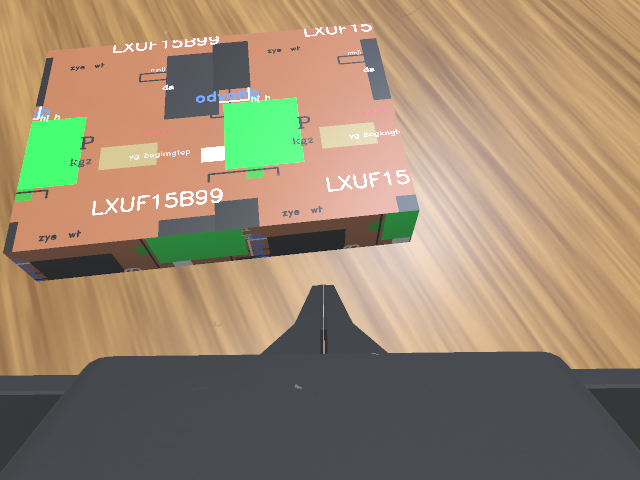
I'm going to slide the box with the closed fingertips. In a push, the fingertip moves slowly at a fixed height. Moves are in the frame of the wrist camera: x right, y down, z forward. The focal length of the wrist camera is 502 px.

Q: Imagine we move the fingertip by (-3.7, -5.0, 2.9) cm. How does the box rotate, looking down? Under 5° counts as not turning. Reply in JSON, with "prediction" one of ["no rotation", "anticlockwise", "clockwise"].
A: {"prediction": "no rotation"}

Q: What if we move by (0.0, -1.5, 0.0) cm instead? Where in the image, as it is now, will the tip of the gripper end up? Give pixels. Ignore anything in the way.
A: (323, 248)
